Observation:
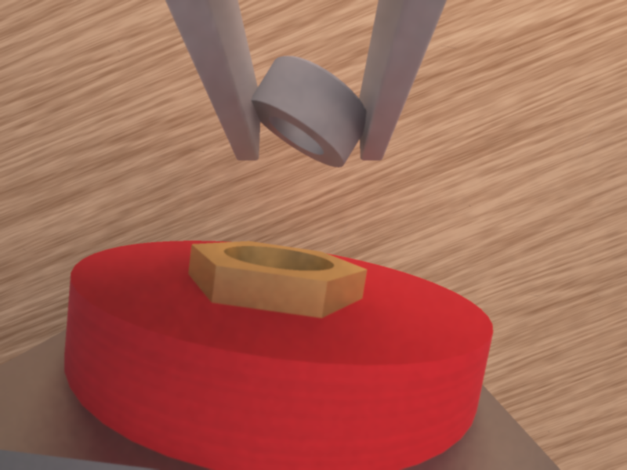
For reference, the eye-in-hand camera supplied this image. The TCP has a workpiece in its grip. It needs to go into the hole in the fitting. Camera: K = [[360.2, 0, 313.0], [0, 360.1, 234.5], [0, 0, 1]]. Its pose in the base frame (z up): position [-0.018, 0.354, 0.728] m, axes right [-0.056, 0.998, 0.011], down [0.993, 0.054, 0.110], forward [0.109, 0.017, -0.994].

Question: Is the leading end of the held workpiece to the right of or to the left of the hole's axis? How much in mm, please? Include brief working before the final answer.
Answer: Leading end at (296, 136), hole at (279, 257)
Gap along the axis ≈ 38.9 mm
Pushed straight in, it lands at (279, 257)
Its miss has a component of 0.5 px left
Scale that way ≈ 3.07 px/mm
Offset = 0.5 / 3.07 = 0.2 mm
Answer: 0.2 mm left

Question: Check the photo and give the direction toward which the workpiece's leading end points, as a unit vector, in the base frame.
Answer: [0.87, -0.47, 0.11]

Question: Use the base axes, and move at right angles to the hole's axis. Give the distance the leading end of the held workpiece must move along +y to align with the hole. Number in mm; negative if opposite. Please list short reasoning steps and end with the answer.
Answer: Move right ≈ 0.2 mm, along [0.09, 0.99, -0.06]
Move to the far side ≈ 0.1 mm, along [-0.01, -0.06, -1.00]
y: 0.2 × 0.99 + 0.1 × -0.06 = 0.2 mm
Answer: 0.2

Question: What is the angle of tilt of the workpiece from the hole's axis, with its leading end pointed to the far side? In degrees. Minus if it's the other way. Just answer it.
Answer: -6

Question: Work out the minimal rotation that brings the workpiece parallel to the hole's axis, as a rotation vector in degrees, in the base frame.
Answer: [1, 7, 23]

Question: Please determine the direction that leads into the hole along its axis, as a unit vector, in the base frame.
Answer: [1.00, -0.09, 0.00]

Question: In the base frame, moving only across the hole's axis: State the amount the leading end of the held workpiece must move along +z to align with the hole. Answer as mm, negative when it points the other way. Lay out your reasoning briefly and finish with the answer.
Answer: Move right ≈ 0.2 mm, along [0.09, 0.99, -0.06]
Move to the far side ≈ 0.1 mm, along [-0.01, -0.06, -1.00]
z: 0.2 × -0.06 + 0.1 × -1.0 = -0.1 mm
Answer: -0.1
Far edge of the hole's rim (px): (281, 248)
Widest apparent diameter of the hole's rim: 111 px
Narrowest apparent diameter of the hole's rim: 20 px
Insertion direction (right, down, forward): [-0.15, 0.98, 0.11]
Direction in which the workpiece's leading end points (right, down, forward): [-0.52, 0.85, -0.02]
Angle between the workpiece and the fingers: 79 deg
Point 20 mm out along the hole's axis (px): (288, 196)
